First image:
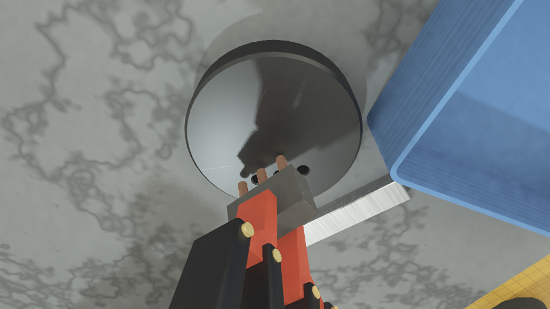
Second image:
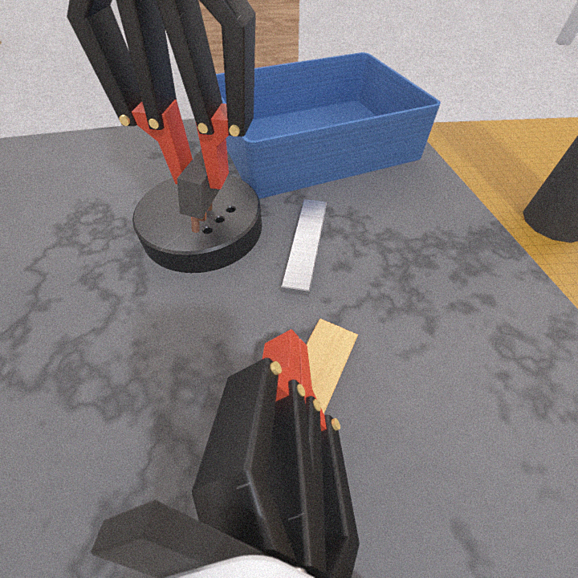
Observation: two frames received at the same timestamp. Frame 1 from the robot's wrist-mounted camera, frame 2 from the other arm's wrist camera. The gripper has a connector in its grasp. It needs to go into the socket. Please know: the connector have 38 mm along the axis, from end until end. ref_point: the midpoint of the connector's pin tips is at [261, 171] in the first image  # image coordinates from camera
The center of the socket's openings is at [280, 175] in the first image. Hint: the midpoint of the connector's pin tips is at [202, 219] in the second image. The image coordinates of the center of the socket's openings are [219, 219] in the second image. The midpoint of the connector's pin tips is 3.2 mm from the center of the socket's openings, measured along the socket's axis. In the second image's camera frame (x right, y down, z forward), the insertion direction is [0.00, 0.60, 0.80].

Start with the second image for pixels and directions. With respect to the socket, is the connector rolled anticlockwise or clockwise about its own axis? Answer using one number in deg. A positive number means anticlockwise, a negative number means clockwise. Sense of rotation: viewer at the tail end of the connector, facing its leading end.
22

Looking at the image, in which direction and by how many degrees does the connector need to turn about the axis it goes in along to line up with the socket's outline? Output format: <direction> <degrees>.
clockwise 22

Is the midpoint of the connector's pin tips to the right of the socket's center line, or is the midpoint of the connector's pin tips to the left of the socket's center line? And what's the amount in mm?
11 mm left

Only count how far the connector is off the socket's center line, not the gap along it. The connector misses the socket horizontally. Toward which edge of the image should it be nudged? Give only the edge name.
right

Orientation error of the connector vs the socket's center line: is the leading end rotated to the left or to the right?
Left

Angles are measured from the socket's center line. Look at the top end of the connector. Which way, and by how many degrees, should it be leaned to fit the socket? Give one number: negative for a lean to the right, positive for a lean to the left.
+11°
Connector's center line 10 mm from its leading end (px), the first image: [264, 185]
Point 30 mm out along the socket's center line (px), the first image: [280, 216]
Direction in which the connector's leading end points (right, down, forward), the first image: [-0.18, -0.61, 0.77]
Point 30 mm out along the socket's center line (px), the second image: [210, 179]
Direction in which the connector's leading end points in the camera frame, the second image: [-0.19, 0.65, 0.74]
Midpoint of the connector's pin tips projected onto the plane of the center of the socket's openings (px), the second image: [203, 222]
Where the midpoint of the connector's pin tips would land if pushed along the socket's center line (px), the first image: [261, 168]
